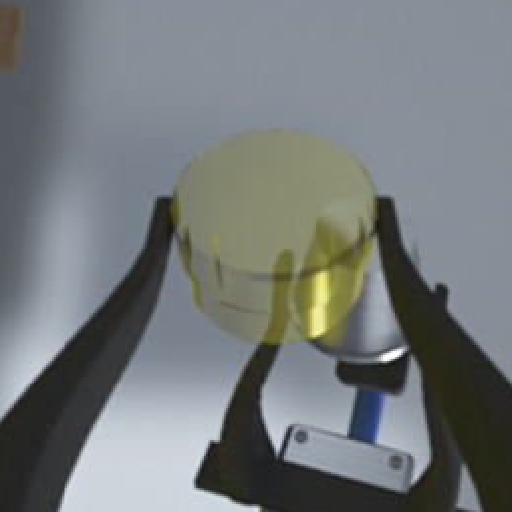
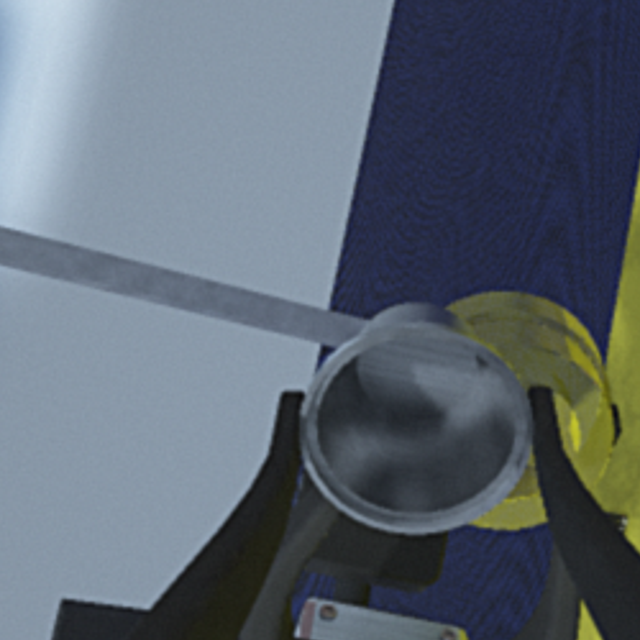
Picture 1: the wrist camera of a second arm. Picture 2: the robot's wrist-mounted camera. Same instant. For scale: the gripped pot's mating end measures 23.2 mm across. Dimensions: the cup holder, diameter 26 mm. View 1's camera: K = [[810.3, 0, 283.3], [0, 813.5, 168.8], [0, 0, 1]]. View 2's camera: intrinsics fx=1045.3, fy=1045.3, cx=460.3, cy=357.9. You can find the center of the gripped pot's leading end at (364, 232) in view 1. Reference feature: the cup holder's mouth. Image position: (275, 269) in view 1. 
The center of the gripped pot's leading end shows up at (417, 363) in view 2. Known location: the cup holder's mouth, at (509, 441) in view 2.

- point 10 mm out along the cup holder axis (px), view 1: (276, 296)
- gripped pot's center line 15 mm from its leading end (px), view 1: (360, 272)
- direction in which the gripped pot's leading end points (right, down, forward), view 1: [-0.01, -0.71, -0.70]
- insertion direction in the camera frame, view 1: [-0.01, -0.71, -0.70]
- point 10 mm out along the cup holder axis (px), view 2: (514, 468)
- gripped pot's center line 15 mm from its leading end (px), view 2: (417, 401)
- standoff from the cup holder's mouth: 0 mm
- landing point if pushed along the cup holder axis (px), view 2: (417, 363)
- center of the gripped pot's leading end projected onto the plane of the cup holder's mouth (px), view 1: (364, 231)

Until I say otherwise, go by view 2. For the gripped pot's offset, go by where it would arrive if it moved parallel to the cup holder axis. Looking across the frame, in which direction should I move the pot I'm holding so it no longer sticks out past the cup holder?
To the right.

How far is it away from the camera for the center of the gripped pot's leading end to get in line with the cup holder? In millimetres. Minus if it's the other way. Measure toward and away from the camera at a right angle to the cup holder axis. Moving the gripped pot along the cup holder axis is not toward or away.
17

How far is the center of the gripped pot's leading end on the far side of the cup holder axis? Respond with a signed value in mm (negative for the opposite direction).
-17

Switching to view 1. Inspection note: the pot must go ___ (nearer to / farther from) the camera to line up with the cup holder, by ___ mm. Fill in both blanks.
Nearer to, 12 mm

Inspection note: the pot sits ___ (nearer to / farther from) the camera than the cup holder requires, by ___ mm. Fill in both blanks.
Farther from, 12 mm
